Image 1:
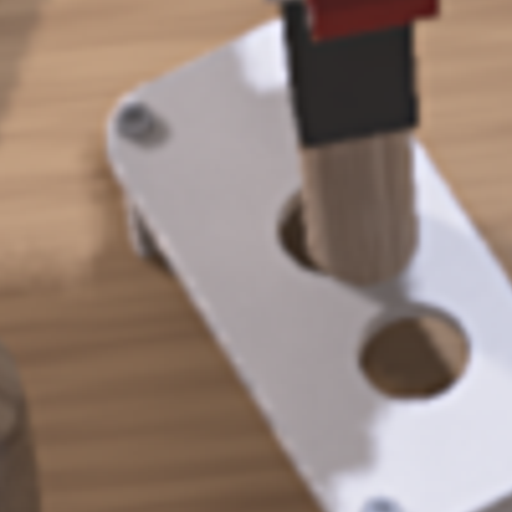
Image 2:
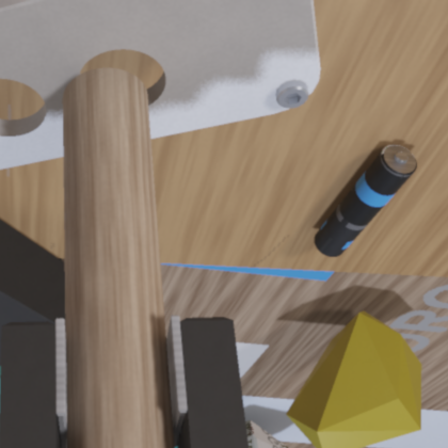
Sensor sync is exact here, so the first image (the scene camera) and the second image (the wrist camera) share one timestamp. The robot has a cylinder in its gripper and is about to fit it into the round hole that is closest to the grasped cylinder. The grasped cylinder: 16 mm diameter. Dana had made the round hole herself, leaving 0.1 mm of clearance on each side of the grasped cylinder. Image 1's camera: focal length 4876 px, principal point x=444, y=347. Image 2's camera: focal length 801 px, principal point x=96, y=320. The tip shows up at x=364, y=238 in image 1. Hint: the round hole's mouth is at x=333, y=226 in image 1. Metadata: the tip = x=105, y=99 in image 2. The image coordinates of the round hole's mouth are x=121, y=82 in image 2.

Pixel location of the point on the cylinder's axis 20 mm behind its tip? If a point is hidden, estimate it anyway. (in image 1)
x=357, y=162
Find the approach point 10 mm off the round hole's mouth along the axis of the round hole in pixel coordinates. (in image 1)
x=330, y=191
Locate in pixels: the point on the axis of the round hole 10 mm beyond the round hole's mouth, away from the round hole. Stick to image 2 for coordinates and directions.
x=122, y=124
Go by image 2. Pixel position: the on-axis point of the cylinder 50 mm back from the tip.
x=115, y=337
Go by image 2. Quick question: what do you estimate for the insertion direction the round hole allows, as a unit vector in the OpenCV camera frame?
[0.01, -0.89, 0.45]
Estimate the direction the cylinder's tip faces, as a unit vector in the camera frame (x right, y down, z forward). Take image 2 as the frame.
[-0.03, -0.89, 0.46]
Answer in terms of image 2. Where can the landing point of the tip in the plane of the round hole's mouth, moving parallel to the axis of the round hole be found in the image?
x=105, y=97
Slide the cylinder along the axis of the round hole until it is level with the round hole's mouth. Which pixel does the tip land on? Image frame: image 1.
x=364, y=239
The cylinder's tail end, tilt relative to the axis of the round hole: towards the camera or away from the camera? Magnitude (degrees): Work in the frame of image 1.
away, 2.1°
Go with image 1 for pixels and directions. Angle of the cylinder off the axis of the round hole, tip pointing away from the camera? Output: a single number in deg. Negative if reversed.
-2.1
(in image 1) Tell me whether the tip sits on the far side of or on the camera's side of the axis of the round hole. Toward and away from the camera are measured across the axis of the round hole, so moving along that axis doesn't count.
camera's side
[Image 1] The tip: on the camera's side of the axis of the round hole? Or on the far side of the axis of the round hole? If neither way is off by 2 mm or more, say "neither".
camera's side
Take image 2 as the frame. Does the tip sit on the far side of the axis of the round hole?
yes
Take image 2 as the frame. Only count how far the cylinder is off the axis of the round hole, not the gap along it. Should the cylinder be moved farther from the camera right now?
No
